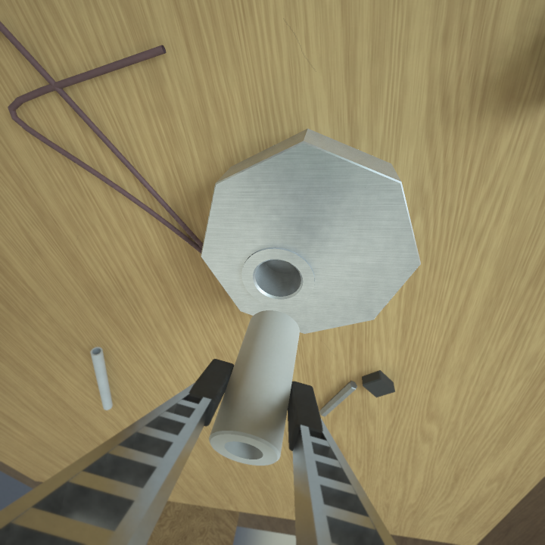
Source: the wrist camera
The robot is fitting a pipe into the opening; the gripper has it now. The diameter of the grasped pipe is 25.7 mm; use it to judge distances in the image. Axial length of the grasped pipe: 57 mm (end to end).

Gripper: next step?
Move the pipe 4.2 mm to the left and 3.1 mm nearer to the camera. Then slide it straight in.
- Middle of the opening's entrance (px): x=277, y=280
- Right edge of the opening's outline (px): x=300, y=285
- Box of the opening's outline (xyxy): [254, 260, 300, 297]
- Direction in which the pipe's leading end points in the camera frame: [0.18, -0.61, 0.77]
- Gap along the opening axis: 34.4 mm
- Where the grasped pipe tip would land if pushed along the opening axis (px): x=283, y=285
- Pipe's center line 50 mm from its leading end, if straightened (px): x=251, y=431
